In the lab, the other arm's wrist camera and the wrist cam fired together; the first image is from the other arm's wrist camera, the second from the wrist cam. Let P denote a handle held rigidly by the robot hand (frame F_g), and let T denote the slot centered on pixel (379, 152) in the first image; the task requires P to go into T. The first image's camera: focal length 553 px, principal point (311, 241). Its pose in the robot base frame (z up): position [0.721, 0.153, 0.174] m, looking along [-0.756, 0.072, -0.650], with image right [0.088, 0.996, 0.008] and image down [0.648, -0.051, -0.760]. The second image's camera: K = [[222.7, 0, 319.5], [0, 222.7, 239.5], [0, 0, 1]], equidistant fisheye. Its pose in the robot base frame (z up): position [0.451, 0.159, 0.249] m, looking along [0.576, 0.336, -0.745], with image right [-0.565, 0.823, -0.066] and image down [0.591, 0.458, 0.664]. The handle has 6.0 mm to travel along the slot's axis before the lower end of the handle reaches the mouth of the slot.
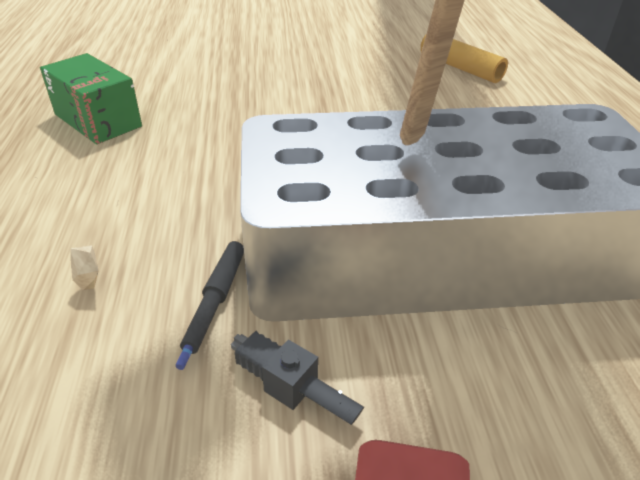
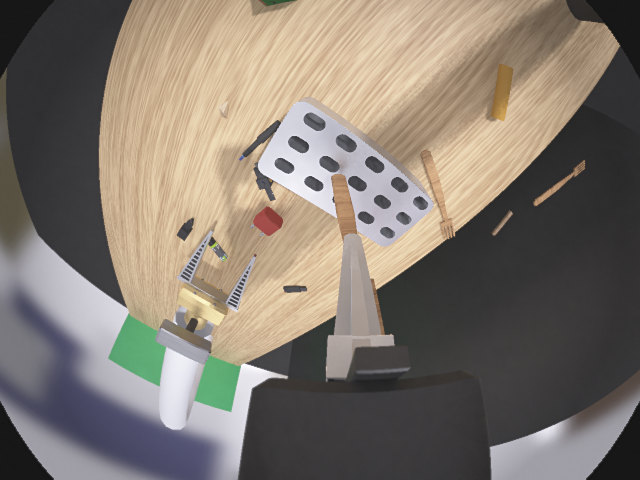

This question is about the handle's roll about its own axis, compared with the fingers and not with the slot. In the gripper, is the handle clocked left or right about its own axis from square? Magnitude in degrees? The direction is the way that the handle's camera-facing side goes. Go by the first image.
0.2° right
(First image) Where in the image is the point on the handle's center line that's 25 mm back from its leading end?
(425, 85)
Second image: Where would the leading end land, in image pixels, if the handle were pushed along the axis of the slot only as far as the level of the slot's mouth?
(337, 172)
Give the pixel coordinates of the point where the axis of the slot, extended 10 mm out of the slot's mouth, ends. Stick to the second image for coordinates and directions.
(329, 168)
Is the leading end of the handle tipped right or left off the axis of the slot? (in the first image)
Left
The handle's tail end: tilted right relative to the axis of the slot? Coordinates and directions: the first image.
Yes
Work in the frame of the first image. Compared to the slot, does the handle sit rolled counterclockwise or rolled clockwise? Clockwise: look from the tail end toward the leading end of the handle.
Counterclockwise
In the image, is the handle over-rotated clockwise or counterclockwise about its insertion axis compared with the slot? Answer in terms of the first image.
counterclockwise
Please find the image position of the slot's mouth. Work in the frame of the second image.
(329, 164)
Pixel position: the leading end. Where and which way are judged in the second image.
(337, 175)
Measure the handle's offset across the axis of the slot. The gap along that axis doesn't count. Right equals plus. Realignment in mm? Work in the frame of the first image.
-12 mm
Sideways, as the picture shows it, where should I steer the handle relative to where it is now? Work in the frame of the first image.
Further left
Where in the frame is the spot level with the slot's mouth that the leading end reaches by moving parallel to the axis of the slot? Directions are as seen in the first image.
(408, 154)
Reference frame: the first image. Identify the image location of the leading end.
(409, 142)
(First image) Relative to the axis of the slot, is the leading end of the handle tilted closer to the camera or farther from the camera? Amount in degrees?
1.7° closer
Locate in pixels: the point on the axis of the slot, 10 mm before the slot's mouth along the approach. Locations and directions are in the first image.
(382, 131)
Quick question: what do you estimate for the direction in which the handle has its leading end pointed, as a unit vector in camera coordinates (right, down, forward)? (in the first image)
[-0.13, 0.76, 0.64]
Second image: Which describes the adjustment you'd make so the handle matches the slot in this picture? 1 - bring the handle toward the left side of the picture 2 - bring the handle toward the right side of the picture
1
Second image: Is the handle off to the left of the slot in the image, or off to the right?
It's off to the right.
